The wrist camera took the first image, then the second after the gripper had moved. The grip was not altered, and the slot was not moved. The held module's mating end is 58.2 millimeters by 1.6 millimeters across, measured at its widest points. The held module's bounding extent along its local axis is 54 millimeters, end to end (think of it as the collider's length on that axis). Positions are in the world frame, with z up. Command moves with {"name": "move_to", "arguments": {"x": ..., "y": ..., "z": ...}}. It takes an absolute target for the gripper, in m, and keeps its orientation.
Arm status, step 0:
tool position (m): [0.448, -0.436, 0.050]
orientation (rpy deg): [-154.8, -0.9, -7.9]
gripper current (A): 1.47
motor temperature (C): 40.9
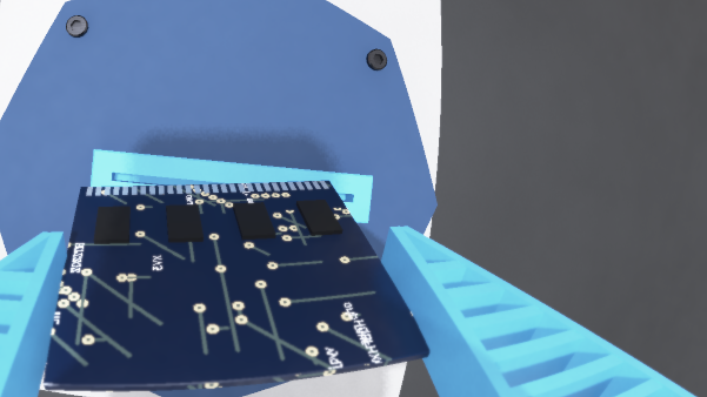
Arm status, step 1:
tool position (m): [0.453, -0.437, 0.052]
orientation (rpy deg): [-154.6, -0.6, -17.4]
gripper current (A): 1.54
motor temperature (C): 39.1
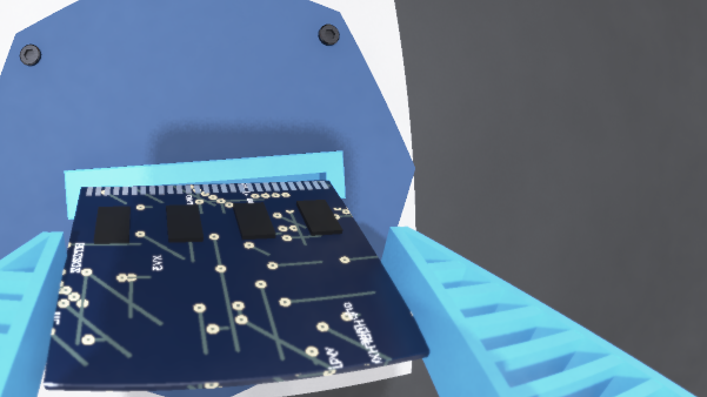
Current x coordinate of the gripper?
0.453 m
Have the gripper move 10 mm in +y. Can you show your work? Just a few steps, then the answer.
Now at [0.453, -0.437, 0.052]
Move by [0.000, 0.010, 0.000]
x: 0.453 + 0.000 = 0.453
y: -0.437 + 0.010 = -0.427
z: 0.052 + 0.000 = 0.052
=> {"name": "move_to", "arguments": {"x": 0.453, "y": -0.427, "z": 0.052}}
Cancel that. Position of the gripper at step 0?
[0.448, -0.436, 0.050]
